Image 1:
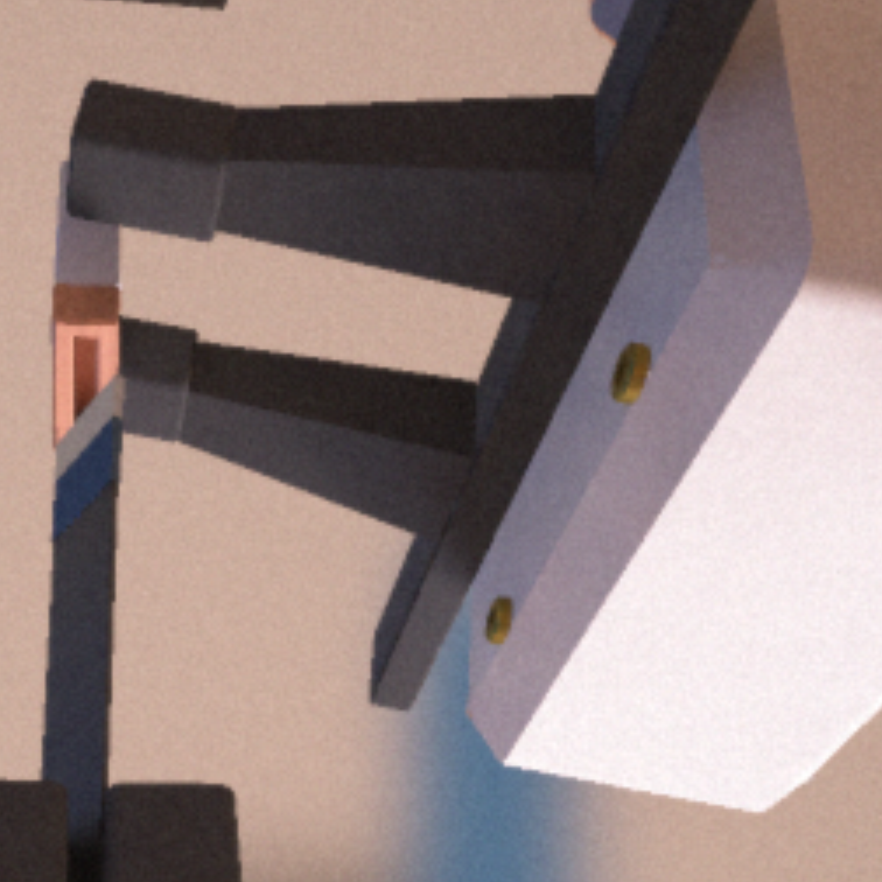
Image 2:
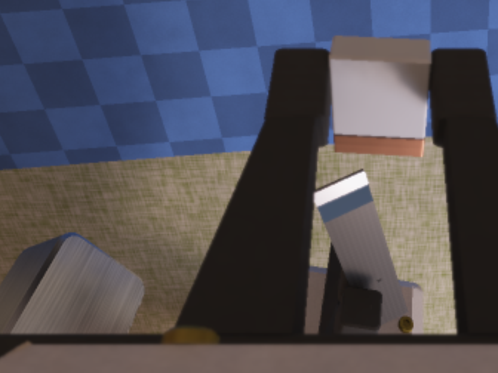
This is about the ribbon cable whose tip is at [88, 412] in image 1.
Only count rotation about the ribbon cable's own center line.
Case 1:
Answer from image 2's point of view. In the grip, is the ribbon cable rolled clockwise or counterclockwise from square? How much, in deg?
25 deg counterclockwise

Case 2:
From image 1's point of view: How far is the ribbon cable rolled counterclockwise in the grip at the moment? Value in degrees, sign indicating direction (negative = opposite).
-25

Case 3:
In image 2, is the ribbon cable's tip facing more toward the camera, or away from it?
toward

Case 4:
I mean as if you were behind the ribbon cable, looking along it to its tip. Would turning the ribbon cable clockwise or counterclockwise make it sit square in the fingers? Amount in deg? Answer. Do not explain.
25 deg counterclockwise

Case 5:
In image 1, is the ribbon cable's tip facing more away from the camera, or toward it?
away
